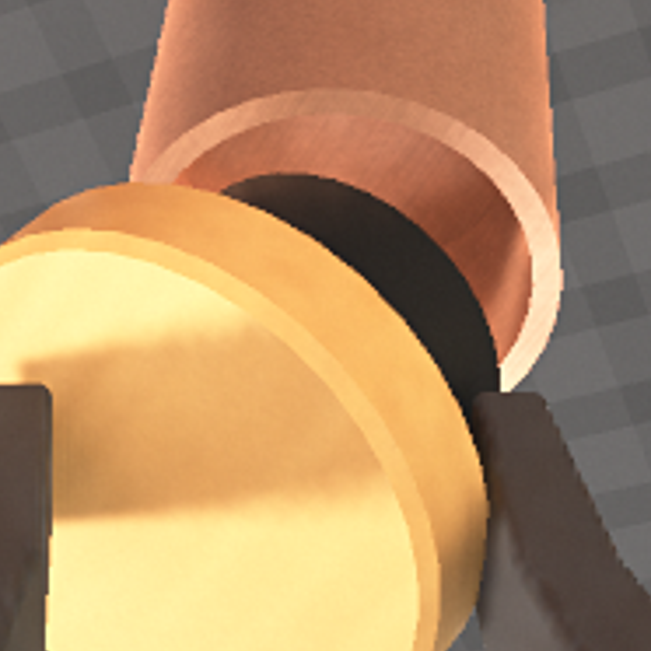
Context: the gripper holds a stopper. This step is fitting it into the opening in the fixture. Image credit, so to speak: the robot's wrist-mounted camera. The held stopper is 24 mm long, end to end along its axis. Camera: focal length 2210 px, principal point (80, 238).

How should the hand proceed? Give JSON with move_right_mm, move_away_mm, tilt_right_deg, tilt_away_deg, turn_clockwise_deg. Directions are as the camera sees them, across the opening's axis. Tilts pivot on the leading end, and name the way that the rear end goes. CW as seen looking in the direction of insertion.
{"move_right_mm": 0.0, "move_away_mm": 0.0, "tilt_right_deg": 26, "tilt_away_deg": 2, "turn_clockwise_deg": 0}
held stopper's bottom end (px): (329, 340)
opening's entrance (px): (334, 280)
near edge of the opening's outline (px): (347, 114)
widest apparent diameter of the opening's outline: 391 px
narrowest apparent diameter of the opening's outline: 316 px
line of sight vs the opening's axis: 35 degrees
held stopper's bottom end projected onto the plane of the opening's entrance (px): (334, 280)
